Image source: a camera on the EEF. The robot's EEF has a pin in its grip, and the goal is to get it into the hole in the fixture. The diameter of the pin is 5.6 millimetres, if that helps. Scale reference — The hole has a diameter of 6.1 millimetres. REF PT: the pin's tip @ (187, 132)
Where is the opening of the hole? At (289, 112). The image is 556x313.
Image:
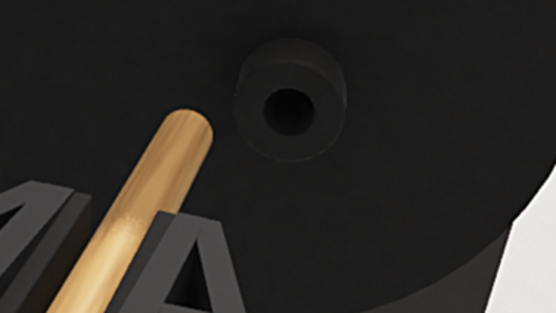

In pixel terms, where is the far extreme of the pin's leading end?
(184, 151)

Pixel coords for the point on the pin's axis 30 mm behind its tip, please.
(112, 269)

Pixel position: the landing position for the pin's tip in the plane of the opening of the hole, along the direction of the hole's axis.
(198, 97)

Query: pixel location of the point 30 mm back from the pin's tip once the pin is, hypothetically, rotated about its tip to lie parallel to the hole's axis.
(143, 279)

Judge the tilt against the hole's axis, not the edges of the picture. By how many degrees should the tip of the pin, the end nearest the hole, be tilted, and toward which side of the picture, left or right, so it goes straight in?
5° to the left

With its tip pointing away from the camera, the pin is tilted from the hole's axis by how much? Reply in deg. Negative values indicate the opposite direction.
1

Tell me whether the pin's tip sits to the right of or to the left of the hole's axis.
left

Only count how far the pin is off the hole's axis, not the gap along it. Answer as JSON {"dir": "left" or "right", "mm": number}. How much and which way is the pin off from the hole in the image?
{"dir": "left", "mm": 10.7}
